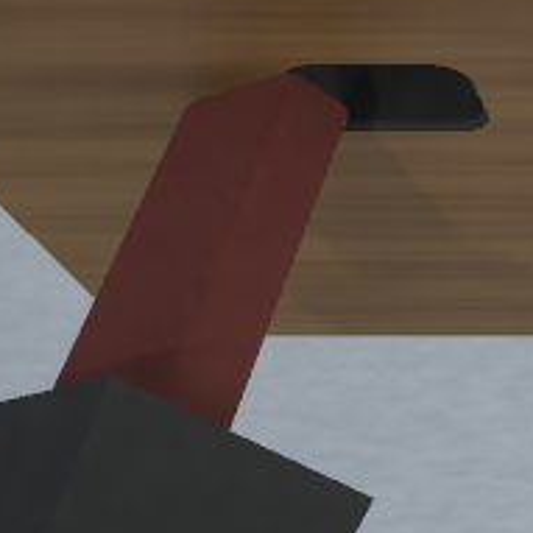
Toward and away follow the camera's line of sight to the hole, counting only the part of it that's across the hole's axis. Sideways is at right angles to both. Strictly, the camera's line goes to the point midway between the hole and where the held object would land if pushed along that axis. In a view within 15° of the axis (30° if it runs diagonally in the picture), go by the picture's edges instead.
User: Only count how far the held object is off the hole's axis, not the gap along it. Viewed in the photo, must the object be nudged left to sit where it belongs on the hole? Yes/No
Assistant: No
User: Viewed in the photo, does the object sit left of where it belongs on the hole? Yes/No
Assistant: Yes
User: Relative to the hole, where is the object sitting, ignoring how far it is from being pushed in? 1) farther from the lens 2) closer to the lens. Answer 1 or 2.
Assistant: 1
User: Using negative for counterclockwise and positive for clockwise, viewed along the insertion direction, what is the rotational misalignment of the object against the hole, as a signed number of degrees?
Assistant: -24°
